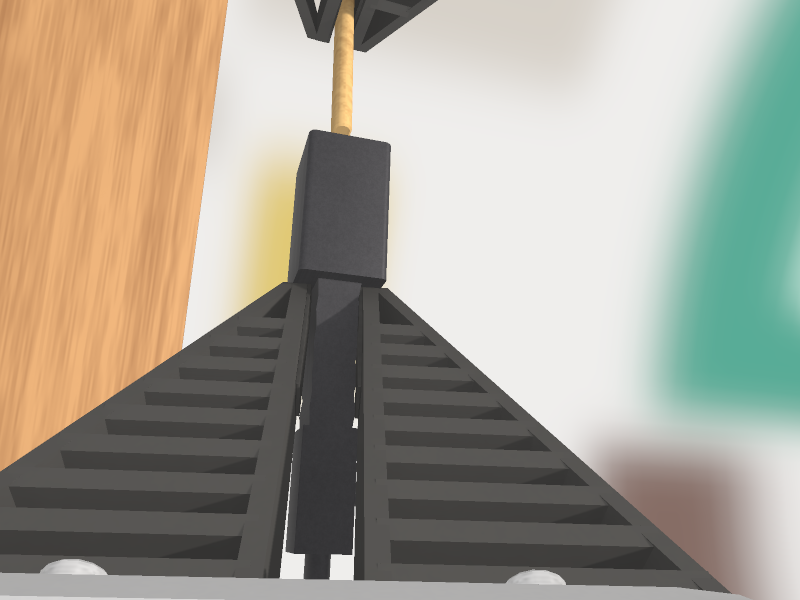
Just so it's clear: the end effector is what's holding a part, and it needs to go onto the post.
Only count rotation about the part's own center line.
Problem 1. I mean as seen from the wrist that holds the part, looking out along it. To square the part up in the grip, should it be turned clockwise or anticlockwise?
Anticlockwise

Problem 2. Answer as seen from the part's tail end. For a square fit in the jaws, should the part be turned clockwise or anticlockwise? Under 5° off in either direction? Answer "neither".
Anticlockwise

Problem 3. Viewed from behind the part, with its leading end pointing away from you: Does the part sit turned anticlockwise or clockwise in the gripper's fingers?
Clockwise
